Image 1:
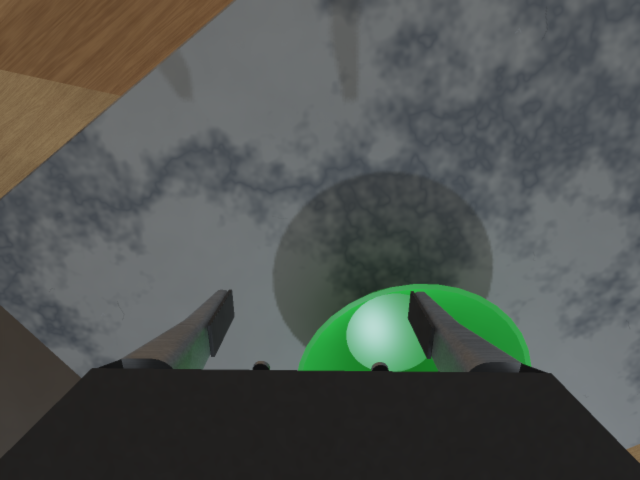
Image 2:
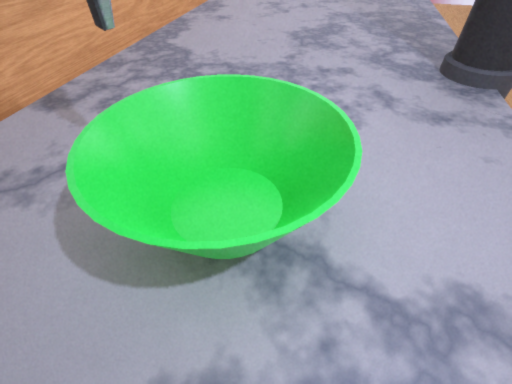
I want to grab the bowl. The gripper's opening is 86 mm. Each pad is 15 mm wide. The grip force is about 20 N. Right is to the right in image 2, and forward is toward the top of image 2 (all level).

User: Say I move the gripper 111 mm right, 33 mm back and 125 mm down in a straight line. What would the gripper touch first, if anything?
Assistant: The bowl
